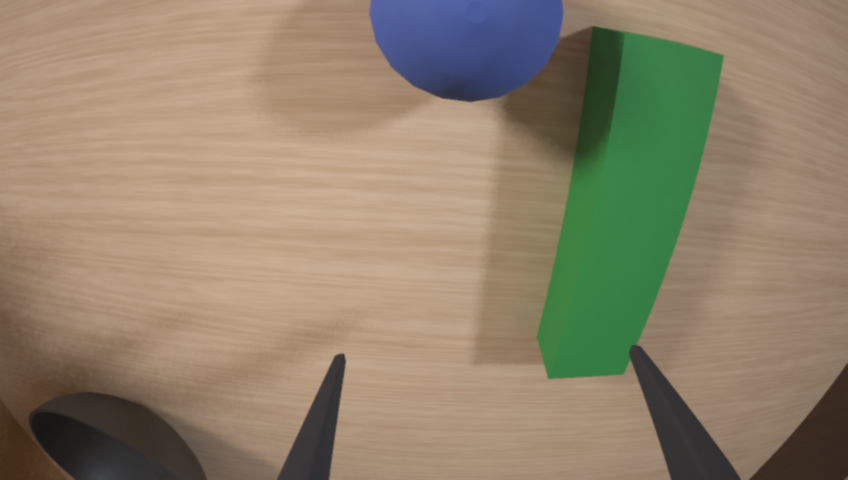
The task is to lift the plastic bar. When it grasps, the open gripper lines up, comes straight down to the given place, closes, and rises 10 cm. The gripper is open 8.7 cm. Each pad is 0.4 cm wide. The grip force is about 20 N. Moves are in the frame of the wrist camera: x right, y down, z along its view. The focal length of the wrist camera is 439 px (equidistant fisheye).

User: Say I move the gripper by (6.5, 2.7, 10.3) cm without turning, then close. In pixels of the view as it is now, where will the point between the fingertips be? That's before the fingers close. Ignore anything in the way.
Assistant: (579, 350)

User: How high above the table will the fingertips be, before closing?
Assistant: 0.6 cm

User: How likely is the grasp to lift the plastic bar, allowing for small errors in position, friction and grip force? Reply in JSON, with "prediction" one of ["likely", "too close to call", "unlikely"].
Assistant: {"prediction": "unlikely"}

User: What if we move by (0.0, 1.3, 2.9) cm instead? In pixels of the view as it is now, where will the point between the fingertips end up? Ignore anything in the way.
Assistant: (480, 370)

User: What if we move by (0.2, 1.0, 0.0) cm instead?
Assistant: (499, 390)

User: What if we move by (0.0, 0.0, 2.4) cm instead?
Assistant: (483, 340)

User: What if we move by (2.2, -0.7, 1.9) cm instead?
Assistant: (550, 320)
